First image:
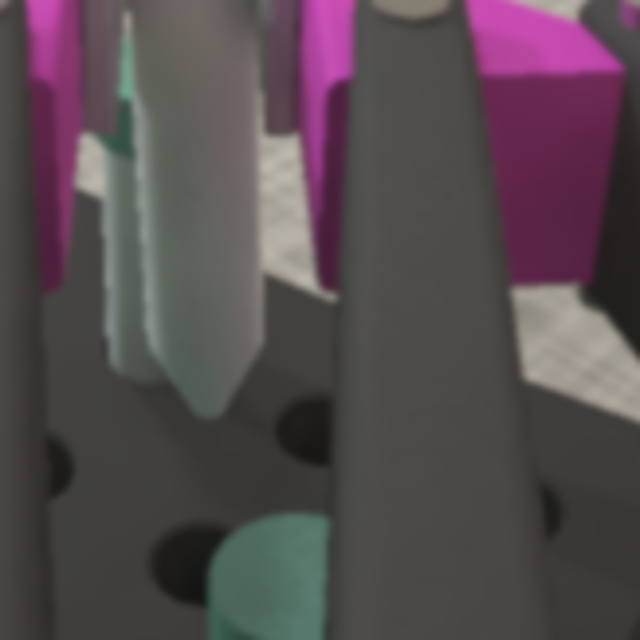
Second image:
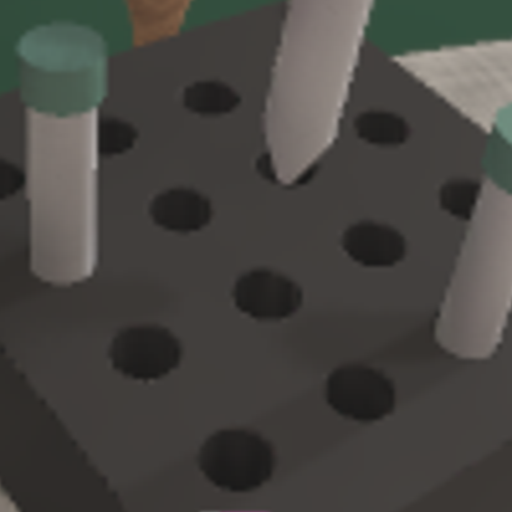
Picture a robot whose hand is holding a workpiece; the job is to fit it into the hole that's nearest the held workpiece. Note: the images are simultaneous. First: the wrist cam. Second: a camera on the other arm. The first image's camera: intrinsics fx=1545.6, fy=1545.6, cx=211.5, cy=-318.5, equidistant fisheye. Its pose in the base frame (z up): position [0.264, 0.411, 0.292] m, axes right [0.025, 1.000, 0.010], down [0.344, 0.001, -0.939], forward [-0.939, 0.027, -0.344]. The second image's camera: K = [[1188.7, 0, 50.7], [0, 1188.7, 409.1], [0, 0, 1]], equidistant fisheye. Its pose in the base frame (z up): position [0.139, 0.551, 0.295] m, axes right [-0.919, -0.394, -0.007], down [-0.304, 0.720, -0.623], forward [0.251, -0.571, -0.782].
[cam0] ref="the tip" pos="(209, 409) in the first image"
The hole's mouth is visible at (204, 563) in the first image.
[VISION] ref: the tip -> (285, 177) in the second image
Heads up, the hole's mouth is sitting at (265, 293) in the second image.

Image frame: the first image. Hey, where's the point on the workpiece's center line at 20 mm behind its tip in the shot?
(202, 246)

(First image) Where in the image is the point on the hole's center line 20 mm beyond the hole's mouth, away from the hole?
(206, 442)

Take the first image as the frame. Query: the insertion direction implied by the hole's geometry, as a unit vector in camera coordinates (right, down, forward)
[-0.01, 0.94, 0.34]

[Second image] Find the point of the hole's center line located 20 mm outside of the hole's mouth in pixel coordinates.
(281, 201)

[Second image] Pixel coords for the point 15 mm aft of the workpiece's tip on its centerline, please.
(306, 97)

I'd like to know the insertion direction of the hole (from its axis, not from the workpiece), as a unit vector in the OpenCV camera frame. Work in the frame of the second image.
[0.01, 0.62, 0.78]

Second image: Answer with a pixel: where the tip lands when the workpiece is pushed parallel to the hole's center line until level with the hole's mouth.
(265, 293)

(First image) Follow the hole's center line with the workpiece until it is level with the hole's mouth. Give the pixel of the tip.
(206, 563)

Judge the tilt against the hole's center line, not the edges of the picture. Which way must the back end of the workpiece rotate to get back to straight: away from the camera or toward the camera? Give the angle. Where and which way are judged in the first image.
Toward the camera, 4°

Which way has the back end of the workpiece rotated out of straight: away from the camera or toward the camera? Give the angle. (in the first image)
Away from the camera, 4°

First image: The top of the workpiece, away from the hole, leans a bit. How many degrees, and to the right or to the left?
2° to the left

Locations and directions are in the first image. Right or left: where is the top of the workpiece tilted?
left
